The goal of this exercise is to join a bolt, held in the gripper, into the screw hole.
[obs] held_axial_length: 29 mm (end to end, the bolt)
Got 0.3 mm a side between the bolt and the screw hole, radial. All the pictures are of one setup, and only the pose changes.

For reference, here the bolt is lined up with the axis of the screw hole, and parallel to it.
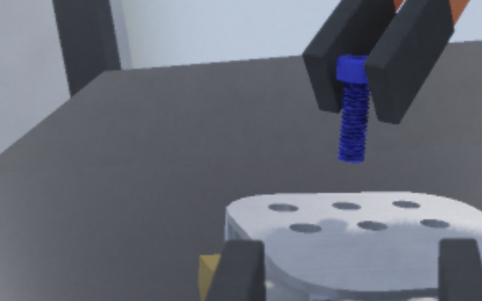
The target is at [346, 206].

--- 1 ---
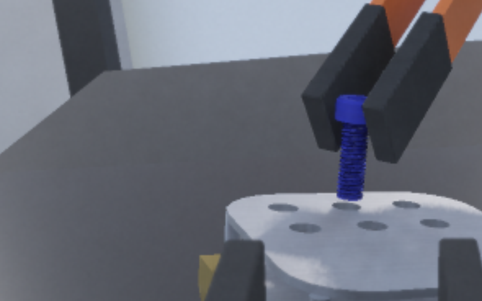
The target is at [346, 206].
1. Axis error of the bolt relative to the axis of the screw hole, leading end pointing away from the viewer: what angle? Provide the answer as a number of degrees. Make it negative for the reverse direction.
0
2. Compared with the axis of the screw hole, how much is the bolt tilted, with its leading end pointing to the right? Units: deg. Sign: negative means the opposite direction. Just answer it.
0
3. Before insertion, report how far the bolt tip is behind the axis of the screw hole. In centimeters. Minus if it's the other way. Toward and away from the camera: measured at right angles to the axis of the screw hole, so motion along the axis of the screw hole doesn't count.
+0.14
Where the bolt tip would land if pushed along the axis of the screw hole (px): [348, 205]

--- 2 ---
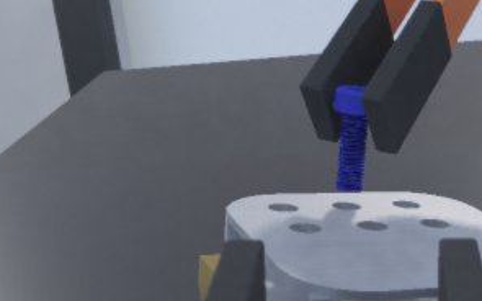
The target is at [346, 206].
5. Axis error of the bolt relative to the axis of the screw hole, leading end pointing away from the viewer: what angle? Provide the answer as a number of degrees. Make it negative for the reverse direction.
0
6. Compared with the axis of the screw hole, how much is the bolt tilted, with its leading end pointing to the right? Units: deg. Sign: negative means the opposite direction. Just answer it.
0
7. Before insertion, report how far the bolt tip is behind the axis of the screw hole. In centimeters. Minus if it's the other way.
0.00
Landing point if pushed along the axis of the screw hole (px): [347, 206]

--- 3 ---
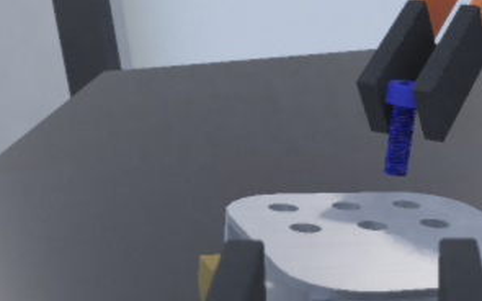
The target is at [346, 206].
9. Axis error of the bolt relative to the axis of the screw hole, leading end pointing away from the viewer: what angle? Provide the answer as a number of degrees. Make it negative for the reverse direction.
+1
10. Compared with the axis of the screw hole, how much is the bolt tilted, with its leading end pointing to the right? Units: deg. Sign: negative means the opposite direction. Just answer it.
-2
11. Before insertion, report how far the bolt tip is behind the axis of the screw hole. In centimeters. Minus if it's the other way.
+3.18
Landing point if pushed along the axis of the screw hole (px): [393, 183]
